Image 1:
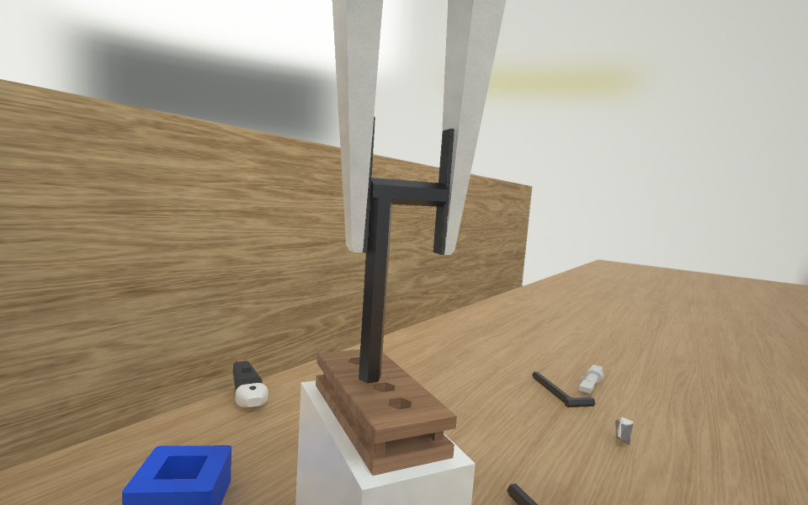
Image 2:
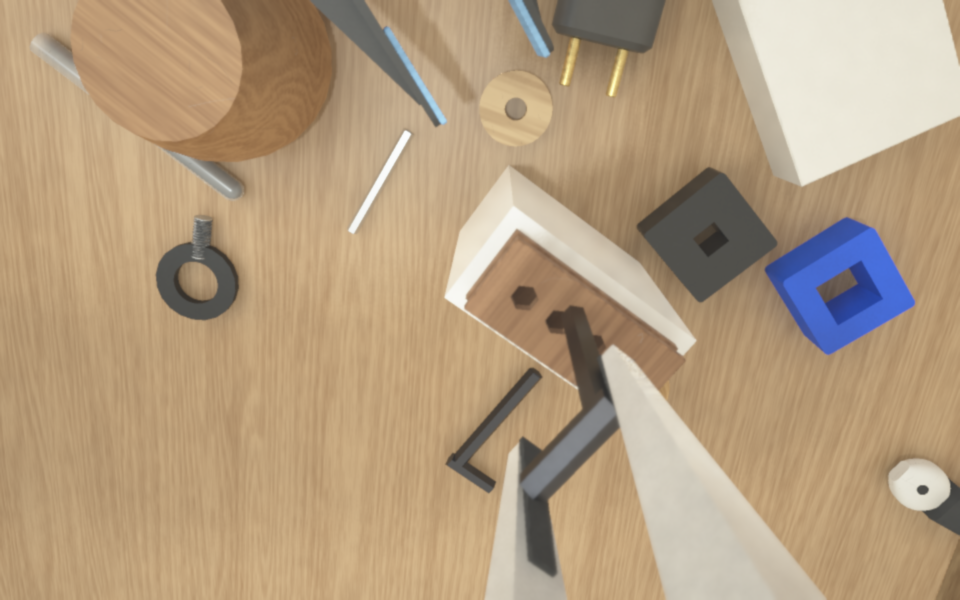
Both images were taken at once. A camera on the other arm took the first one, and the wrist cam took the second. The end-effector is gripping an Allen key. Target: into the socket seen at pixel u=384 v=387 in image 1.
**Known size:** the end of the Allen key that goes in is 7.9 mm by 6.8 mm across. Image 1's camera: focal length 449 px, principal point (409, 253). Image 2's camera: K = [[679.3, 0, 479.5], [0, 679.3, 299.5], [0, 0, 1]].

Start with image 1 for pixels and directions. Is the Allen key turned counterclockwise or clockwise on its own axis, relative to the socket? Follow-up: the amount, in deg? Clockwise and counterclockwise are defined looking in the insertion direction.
3° clockwise
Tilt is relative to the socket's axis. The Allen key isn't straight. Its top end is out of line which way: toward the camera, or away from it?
toward
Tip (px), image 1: (369, 379)
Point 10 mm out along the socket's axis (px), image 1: (385, 358)
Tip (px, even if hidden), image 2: (574, 316)
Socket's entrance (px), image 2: (558, 322)
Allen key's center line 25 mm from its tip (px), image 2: (583, 348)
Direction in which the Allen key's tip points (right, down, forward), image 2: [0.04, -0.30, 0.95]
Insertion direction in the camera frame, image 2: [0.02, -0.32, 0.95]
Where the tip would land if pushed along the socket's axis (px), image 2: (573, 313)
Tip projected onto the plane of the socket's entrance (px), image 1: (369, 386)
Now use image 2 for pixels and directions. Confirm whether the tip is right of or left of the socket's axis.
Right
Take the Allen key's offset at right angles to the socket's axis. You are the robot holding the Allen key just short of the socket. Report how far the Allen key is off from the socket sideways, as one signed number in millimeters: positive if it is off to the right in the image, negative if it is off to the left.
+4.7 mm
